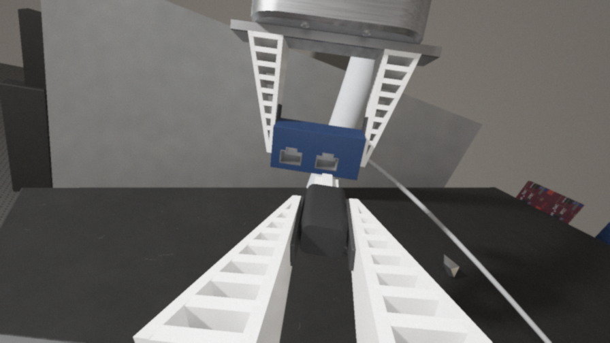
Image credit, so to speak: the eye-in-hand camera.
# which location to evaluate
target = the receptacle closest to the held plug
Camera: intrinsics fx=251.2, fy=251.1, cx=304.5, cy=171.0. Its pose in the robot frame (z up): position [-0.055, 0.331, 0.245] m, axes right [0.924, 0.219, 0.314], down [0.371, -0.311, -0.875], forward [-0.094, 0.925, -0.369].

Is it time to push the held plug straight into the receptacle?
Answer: Yes. It's lined up and straight, so push it straight in.
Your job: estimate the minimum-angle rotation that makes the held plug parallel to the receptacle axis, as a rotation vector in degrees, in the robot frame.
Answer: [0, 0, 0]
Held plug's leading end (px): [325, 183]
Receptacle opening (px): [326, 163]
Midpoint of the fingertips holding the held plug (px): [324, 206]
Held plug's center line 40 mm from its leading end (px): [323, 231]
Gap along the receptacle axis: 2.86 cm
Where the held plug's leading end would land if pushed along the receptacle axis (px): [326, 163]
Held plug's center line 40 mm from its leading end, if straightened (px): [323, 230]
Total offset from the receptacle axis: 0.00 cm
